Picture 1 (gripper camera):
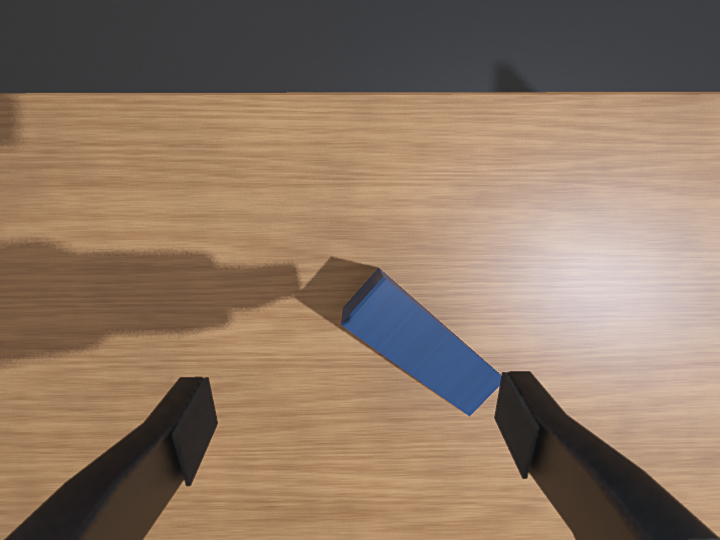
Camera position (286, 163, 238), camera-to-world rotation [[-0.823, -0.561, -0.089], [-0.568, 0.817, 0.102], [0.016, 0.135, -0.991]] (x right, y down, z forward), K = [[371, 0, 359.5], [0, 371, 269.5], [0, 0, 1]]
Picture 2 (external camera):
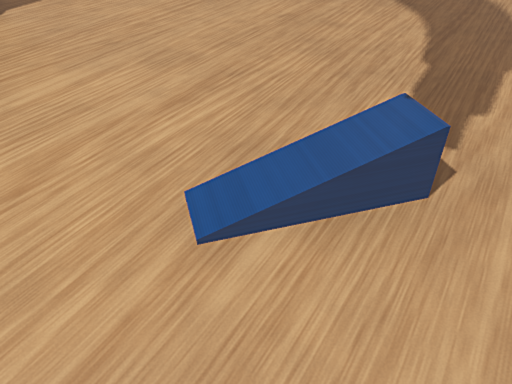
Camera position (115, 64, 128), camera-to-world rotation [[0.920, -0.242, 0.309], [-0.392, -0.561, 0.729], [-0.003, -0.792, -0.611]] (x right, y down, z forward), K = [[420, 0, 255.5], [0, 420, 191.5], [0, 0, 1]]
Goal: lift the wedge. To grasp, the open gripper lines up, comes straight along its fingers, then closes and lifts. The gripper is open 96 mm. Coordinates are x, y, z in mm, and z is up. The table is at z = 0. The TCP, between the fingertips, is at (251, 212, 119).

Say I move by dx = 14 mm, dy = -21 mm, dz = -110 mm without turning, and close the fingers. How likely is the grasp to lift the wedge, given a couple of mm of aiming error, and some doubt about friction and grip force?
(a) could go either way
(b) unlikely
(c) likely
b

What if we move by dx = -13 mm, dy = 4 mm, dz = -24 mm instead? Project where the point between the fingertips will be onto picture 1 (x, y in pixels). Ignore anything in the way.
(376, 393)

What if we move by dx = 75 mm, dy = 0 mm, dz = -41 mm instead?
(212, 260)

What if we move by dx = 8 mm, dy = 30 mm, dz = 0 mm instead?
(289, 453)

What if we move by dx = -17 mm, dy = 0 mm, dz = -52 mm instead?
(385, 365)
